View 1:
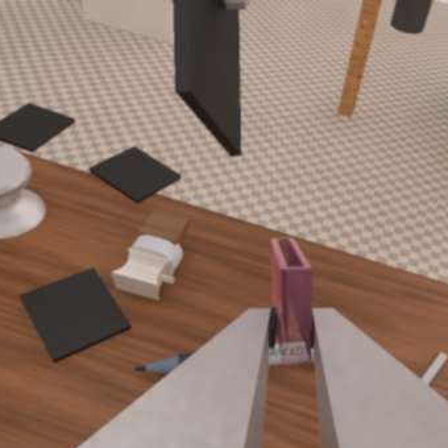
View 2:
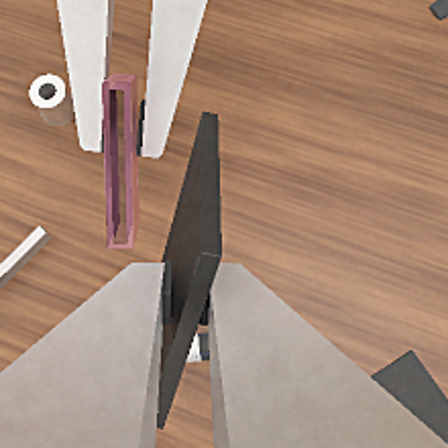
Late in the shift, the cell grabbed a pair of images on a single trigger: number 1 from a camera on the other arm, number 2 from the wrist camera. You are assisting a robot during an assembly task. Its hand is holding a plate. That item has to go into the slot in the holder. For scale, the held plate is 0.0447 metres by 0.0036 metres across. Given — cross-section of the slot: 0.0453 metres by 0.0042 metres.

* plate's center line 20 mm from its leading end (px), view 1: [212, 54]
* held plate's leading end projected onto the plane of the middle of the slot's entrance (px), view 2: [187, 166]
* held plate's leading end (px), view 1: [214, 130]
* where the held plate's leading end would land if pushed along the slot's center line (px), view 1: [221, 252]
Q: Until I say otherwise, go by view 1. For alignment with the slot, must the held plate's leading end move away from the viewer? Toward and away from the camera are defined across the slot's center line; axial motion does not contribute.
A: yes
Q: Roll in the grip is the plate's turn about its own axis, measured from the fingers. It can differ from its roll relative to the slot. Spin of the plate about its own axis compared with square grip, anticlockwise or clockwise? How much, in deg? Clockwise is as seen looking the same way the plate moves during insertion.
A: clockwise, 13°
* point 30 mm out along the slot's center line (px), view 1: [287, 143]
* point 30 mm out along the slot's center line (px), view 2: [106, 196]
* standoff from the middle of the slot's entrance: 33.4 mm
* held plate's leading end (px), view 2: [187, 195]
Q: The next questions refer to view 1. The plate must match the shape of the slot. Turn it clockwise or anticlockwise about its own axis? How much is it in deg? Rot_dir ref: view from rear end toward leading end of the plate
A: anticlockwise, 13°
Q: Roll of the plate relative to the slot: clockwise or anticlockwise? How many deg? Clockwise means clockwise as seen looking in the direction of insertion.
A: clockwise, 13°
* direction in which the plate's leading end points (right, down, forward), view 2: [0.03, -0.61, 0.79]
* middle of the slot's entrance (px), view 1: [288, 250]
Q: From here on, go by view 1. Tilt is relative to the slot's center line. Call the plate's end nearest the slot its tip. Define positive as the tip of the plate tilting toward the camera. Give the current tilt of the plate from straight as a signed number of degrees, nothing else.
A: 17
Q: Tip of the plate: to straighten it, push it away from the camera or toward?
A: Away
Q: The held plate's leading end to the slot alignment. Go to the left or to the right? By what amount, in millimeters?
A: right, 19.9 mm
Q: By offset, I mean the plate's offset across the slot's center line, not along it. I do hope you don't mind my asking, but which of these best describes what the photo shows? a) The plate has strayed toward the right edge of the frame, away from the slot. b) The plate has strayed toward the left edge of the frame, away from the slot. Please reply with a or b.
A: b
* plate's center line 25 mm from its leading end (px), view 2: [184, 257]
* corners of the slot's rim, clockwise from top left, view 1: [276, 238], [288, 238], [304, 266], [287, 267]
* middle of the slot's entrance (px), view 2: [118, 169]
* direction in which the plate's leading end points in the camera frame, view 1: [0.01, 1.00, 0.04]
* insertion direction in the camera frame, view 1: [0.00, 0.94, 0.33]
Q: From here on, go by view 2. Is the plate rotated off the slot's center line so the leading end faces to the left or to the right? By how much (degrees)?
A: right, 1°
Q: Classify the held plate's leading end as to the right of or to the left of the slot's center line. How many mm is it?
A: right, 20.0 mm
